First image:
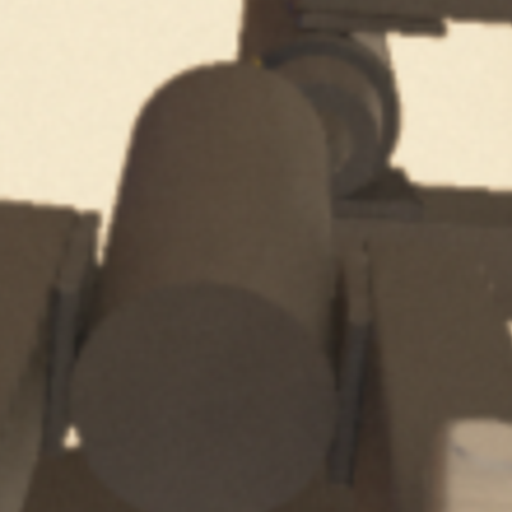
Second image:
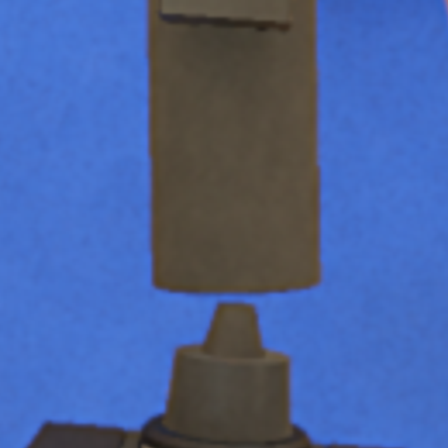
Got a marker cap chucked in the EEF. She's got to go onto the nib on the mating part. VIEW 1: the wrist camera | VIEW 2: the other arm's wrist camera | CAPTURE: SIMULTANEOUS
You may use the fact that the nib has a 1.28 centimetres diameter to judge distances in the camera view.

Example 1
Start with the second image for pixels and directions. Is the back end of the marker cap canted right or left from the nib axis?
left
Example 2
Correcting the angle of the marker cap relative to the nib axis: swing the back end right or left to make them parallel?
right
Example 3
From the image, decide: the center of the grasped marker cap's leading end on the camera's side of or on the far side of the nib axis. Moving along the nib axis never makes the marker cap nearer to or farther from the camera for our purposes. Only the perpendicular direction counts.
far side
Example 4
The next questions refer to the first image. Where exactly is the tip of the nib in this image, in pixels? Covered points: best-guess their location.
(318, 159)
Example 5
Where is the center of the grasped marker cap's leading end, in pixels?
(227, 154)
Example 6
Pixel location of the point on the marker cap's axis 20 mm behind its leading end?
(217, 256)
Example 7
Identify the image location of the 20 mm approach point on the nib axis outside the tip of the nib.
(323, 238)
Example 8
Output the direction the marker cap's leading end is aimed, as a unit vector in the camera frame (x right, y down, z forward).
[0.04, -0.21, 0.98]
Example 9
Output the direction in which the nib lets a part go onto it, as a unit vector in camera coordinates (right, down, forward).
[0.03, -0.12, 0.99]
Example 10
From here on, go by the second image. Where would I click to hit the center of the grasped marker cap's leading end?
(236, 285)
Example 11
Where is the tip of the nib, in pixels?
(236, 304)
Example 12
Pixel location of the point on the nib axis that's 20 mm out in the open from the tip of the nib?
(252, 102)
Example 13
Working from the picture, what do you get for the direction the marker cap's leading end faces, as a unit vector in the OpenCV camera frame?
[0.02, 1.00, 0.00]
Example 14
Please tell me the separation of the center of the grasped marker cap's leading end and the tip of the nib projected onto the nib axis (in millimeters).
1.0
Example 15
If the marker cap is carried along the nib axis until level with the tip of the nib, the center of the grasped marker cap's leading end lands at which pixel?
(235, 294)
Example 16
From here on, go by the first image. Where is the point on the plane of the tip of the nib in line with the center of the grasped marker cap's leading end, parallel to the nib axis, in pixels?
(227, 150)
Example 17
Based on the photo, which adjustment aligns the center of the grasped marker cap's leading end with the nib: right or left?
right
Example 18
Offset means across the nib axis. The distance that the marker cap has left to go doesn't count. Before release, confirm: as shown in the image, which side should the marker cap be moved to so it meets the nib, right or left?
Right
